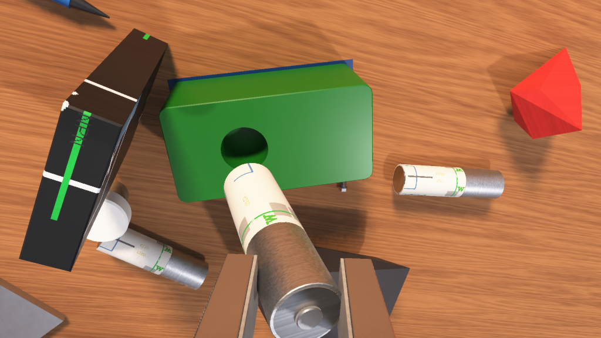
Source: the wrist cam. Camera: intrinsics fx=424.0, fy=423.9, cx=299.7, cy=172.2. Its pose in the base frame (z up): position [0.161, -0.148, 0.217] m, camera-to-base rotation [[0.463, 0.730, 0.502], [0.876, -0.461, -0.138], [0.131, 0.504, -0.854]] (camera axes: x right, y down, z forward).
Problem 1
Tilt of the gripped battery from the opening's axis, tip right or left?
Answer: Left
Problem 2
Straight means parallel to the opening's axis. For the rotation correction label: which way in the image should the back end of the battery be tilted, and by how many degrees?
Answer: Left, 10.9°
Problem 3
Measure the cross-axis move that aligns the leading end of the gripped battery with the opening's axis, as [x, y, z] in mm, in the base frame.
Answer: [2.6, -3.1, 0.3]
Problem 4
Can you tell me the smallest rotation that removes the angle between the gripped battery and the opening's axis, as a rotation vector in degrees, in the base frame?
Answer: [9, -6, 1]
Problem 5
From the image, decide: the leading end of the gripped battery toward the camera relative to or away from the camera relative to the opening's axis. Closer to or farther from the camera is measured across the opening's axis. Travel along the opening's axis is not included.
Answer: Toward
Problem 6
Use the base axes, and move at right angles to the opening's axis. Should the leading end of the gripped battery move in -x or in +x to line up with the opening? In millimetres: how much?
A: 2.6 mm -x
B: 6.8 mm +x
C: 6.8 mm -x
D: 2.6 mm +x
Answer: D
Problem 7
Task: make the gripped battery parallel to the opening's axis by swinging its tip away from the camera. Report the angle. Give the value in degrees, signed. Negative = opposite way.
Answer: 0.3
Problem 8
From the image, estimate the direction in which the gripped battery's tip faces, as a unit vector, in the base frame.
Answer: [-0.03, -0.19, -0.98]
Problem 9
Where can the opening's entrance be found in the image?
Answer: [244, 149]
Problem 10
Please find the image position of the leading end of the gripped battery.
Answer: [249, 185]
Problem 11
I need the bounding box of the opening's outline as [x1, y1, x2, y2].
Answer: [220, 127, 268, 170]
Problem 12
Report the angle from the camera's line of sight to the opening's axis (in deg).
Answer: 23.1°
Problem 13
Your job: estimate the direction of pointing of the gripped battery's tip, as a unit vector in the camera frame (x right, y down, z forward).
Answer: [-0.31, -0.43, 0.85]
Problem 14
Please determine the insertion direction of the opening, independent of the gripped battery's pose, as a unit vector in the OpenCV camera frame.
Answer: [-0.13, -0.44, 0.89]
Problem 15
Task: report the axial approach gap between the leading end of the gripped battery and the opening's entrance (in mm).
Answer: 42.2 mm
